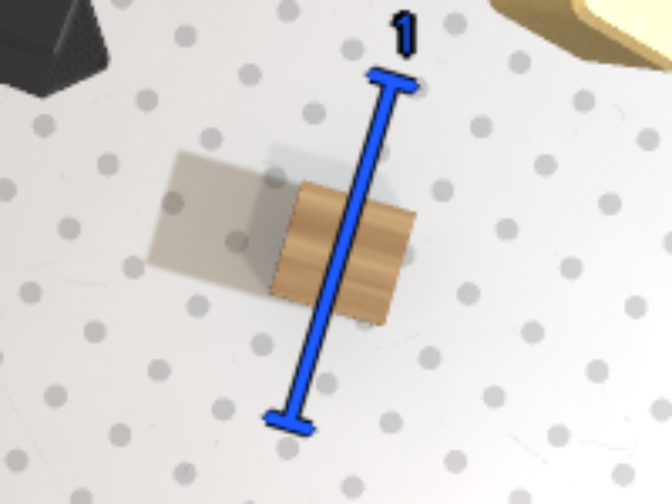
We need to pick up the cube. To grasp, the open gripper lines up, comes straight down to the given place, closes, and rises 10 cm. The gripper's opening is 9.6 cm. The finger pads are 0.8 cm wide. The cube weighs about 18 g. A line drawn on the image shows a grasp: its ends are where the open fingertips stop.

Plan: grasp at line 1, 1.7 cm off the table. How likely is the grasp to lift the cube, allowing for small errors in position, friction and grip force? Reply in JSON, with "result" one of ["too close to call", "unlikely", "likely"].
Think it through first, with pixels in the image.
Open fingertips: [289, 423] and [392, 80]
Way in: clear.
The fingers overlap it by 1.4 cm from their tips.
Width at the pads: 3.0 cm
Once gripped, the pads press on it head-on.
Weight: about 18 g
Center of mass: [340, 254], 0.1 cm horizontally from the middle of where it's gripped
The pads can hold that.
Answer: {"result": "likely"}
